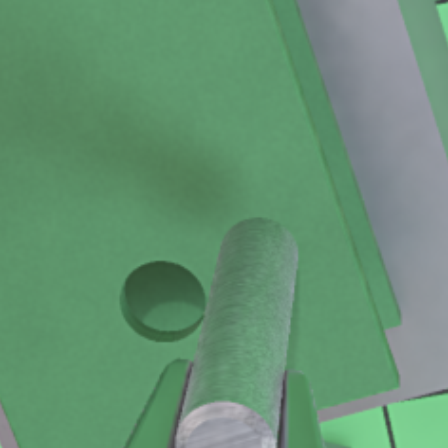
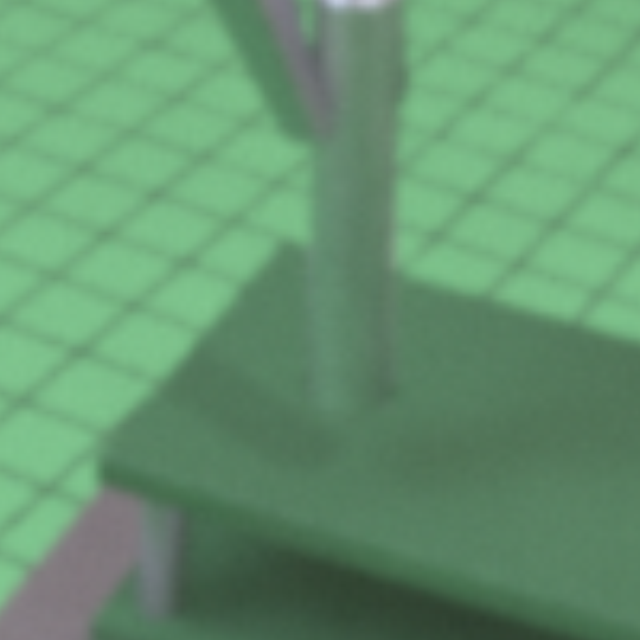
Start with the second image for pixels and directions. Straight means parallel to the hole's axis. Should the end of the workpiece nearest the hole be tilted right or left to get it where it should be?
left
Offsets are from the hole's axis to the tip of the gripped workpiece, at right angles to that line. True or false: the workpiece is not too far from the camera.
True
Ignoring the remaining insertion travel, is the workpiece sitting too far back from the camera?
No.
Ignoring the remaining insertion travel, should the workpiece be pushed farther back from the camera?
Yes.
